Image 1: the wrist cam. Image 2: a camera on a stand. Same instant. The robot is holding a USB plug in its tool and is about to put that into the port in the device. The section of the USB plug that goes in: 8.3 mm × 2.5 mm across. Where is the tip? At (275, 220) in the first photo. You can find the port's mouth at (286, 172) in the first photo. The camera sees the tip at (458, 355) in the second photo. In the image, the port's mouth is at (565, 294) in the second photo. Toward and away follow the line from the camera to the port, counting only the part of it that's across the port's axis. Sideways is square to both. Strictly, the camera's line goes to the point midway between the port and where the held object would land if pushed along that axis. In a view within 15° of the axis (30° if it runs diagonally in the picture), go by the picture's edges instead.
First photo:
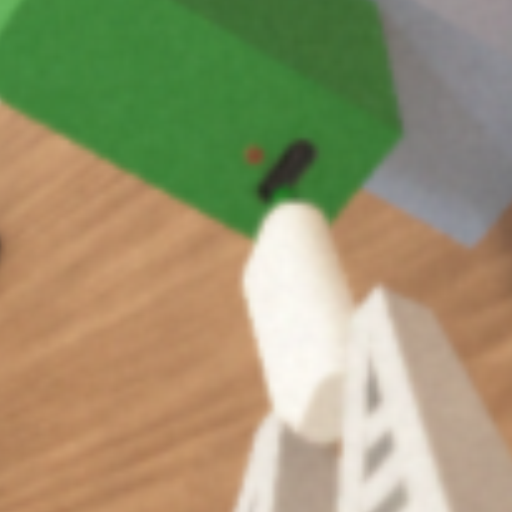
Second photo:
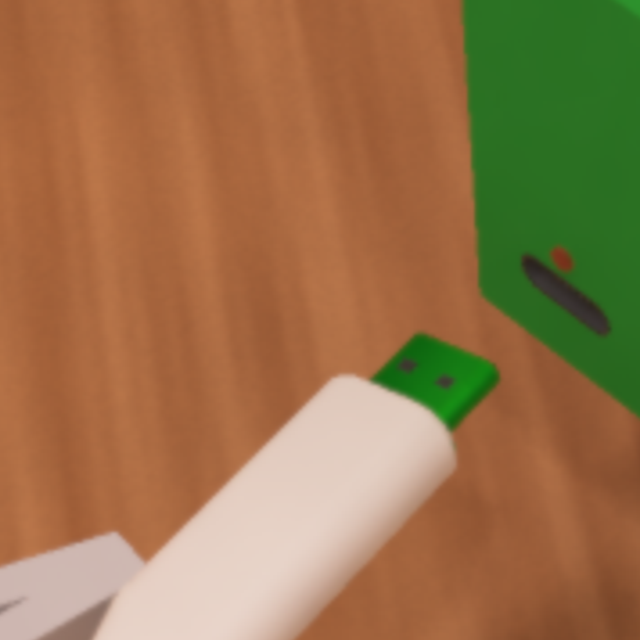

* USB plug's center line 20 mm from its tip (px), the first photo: (303, 316)
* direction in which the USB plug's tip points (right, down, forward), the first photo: [-0.19, -0.32, 0.93]
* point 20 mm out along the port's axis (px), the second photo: (366, 452)
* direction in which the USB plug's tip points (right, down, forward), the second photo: [0.58, -0.60, 0.55]
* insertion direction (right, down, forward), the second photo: [0.68, -0.52, 0.51]
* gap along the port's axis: 10.2 mm
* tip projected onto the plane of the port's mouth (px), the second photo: (559, 276)
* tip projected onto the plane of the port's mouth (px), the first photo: (271, 169)

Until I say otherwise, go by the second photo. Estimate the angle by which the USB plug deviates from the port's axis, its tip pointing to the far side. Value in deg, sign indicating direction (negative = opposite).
2.9

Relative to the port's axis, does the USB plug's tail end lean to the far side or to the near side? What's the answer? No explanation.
near side

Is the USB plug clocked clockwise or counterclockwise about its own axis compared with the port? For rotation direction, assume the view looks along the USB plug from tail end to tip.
counterclockwise

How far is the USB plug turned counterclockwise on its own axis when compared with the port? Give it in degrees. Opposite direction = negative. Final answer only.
12.9

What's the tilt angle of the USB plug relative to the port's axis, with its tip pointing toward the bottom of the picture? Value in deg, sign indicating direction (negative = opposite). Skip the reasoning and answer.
-7.1

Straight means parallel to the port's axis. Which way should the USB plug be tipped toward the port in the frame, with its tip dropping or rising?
dropping

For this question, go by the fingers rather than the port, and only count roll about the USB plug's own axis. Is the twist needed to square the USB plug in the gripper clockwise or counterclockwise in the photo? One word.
clockwise

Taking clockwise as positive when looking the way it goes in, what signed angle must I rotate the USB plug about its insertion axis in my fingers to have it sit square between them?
9.4°

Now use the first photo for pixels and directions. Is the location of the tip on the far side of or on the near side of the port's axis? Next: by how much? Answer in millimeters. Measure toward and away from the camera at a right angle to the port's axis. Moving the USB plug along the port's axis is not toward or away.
0.5 mm to the near side

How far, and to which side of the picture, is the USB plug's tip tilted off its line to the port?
5.6° to the left

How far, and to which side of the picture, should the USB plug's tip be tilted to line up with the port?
5.6° to the right
